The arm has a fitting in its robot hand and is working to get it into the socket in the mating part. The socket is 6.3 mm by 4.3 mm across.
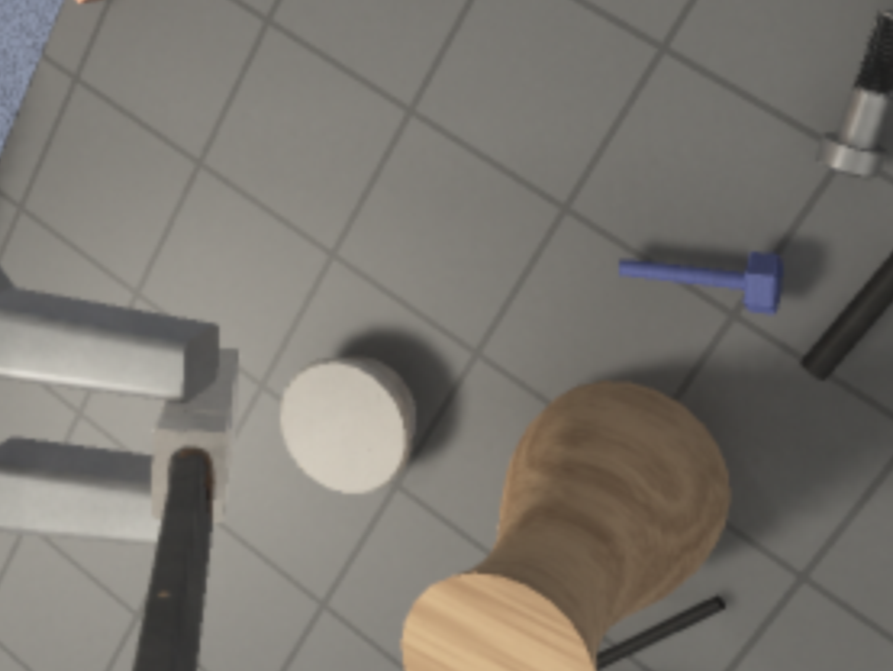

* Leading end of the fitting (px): (195, 472)
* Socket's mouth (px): (188, 475)
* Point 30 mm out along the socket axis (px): (163, 590)
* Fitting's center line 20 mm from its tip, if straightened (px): (181, 544)
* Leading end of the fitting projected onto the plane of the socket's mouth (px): (197, 467)

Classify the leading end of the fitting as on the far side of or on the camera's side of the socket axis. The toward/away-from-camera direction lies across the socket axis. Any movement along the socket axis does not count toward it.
Camera's side

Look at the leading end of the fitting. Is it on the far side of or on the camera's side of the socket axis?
Camera's side

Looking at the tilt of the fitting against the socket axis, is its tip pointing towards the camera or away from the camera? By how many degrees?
2 degrees towards

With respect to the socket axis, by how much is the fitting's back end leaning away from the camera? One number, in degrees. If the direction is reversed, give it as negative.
2

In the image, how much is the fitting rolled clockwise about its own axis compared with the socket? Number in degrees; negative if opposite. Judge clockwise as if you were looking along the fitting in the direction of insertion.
-8

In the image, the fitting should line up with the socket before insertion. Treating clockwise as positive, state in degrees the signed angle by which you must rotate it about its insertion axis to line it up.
+8°
